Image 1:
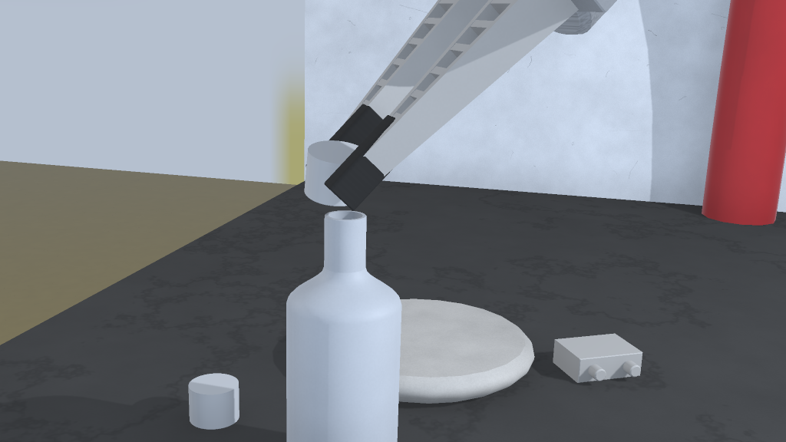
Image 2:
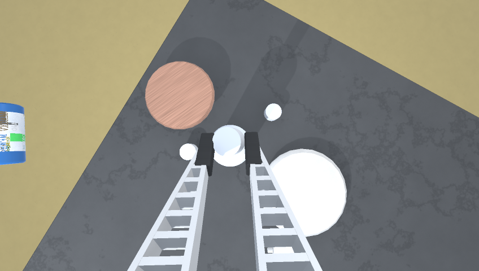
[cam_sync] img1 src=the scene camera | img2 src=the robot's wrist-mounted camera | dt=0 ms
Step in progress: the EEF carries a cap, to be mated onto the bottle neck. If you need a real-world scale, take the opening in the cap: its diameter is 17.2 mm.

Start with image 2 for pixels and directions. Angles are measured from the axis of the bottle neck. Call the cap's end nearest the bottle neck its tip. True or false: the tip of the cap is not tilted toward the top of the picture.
False
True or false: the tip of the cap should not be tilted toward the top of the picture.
True
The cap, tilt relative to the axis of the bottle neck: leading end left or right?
right
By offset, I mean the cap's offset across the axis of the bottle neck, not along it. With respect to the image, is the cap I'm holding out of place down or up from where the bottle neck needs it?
up
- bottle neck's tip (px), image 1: (345, 215)
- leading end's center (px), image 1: (333, 193)
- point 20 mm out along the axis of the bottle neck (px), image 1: (346, 161)
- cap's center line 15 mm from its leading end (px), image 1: (337, 156)
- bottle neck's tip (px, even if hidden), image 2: (228, 145)
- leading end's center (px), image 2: (232, 141)
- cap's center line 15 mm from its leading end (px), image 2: (226, 141)
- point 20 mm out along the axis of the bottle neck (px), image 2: (226, 146)
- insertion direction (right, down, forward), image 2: [-0.01, 0.06, 1.00]
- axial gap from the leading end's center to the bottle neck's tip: 7 mm
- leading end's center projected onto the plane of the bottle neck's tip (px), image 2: (232, 141)
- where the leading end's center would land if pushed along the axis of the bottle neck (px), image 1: (333, 213)
